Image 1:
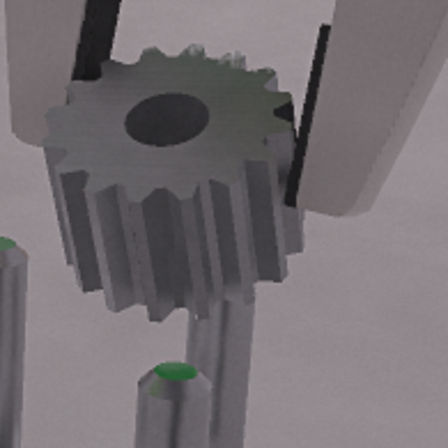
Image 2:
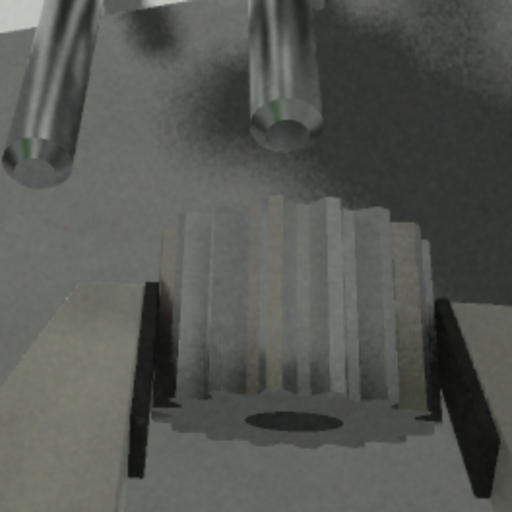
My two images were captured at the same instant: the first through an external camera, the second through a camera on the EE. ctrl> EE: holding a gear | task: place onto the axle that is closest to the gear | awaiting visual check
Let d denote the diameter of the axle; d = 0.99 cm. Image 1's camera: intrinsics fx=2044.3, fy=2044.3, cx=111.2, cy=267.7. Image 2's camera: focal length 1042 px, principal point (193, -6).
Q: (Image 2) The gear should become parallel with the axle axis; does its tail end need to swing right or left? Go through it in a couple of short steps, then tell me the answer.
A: Leading end at (293, 245)
10 mm back along its center line: (293, 331)
If it were straight, that would be at (297, 315)
The difference has a component of 4.7 px left
At about 9.02 px/mm, that's 4.7 / 9.02 = 0.5 mm
Its tail end leans asin(0.5 / 10) = 3° that way, so its leading end points right
So: right

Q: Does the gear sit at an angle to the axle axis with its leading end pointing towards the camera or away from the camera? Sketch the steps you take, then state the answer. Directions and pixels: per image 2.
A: If it were straight, the gear would be seen about 48° from end-on
It's seen about 71° from end-on
Its tail end leans 71 - 48 = 23° away from the camera, so its leading end points towards the camera
So: towards
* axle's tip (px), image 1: (176, 371)
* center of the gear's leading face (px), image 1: (185, 238)
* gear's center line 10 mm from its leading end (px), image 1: (176, 179)
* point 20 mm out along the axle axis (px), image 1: (185, 231)
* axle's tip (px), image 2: (287, 136)
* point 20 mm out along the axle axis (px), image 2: (293, 252)
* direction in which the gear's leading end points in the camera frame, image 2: [0.05, -0.84, 0.54]
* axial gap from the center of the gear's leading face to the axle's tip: 18.9 mm
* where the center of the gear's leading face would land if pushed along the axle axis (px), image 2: (287, 136)
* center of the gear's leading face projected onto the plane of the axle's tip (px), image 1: (175, 371)
